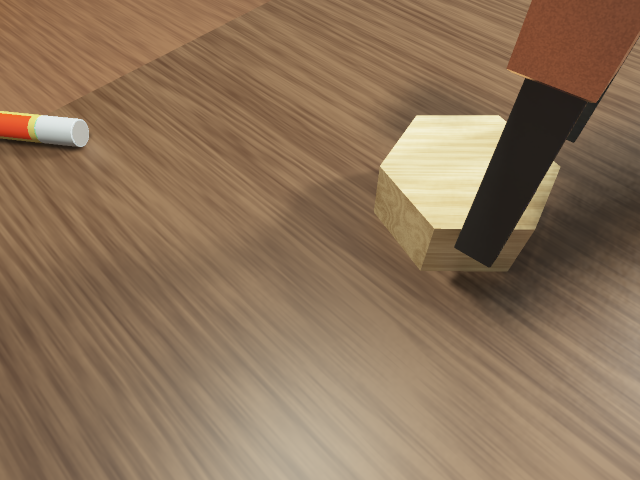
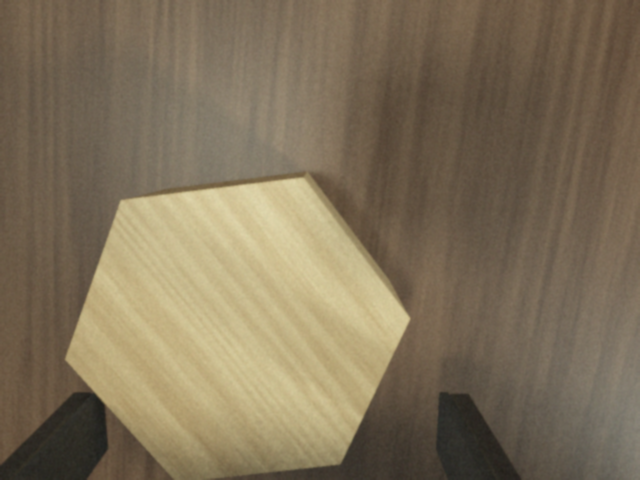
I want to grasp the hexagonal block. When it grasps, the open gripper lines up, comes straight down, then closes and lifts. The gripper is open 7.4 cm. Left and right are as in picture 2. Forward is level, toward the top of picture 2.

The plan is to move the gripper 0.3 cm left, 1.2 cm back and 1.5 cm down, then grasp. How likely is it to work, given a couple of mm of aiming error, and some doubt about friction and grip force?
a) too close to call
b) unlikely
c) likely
a
